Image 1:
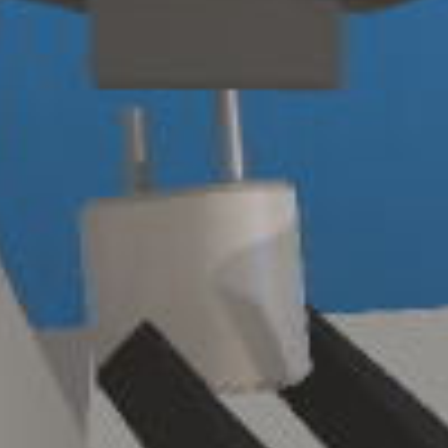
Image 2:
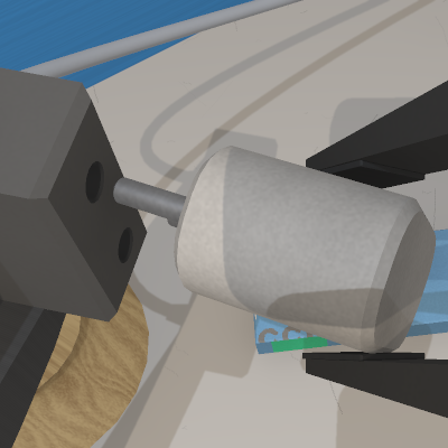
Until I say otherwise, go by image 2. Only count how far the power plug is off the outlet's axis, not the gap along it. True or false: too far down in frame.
False
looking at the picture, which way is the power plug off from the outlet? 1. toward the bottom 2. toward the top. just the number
2
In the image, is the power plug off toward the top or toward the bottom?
Top
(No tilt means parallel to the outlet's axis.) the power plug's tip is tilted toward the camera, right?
no
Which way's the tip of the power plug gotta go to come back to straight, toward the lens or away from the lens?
Toward
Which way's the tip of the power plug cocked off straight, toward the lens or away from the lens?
Away
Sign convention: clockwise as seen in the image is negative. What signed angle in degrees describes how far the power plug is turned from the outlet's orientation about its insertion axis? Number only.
24
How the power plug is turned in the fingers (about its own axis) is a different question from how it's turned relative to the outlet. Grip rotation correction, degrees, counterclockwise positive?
+3°
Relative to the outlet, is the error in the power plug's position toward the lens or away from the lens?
Away from the lens
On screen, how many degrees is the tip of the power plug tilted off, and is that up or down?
6°, up
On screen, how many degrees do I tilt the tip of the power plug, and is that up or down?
6°, down
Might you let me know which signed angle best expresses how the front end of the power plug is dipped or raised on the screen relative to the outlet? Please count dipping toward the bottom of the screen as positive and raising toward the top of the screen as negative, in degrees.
-6°
